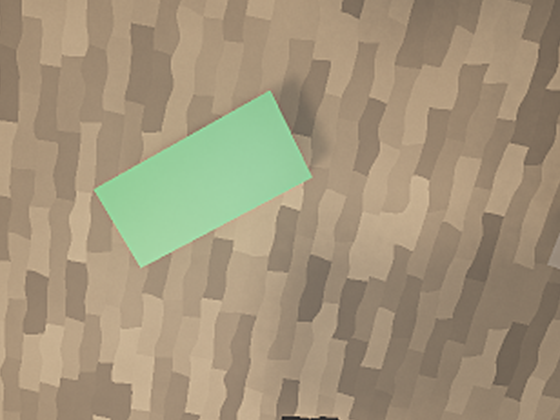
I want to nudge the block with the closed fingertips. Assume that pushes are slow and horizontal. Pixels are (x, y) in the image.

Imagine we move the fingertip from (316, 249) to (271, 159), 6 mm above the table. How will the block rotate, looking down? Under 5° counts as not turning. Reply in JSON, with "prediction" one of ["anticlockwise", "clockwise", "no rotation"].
{"prediction": "anticlockwise"}

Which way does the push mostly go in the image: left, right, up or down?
up
